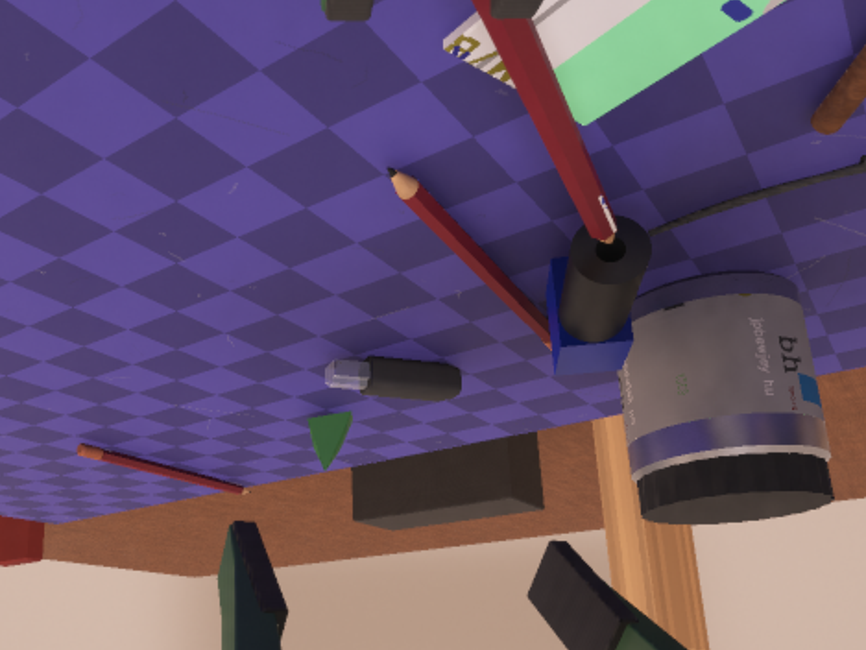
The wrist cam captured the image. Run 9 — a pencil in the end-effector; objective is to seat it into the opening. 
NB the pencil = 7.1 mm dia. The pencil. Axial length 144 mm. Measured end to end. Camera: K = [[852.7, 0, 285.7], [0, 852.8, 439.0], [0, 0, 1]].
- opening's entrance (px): (610, 249)
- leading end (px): (610, 243)
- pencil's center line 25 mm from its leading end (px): (592, 204)
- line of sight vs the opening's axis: 28 degrees
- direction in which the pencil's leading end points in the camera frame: [0.49, 0.17, 0.85]
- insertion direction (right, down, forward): [0.22, 0.27, 0.94]
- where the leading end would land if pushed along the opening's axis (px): (610, 246)

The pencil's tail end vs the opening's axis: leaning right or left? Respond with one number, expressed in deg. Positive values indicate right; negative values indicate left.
-15

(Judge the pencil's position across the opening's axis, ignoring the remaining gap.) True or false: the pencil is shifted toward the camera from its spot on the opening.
False

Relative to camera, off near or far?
Far

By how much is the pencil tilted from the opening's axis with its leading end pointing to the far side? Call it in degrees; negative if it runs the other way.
+9

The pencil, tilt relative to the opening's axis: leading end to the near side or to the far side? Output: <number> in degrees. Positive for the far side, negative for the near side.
+9
